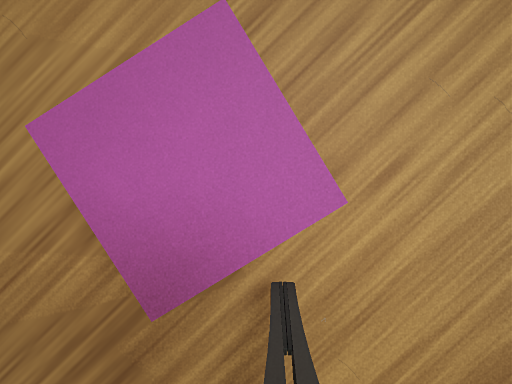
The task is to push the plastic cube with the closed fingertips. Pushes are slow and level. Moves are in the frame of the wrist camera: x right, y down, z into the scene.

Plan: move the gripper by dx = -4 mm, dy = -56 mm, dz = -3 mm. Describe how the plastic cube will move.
It slides, and turns counterclockwise by about 30° (seen from above).

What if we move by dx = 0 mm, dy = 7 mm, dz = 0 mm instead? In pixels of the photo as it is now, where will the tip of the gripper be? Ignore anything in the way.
(282, 301)

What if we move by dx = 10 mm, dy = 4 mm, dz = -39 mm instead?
(329, 335)
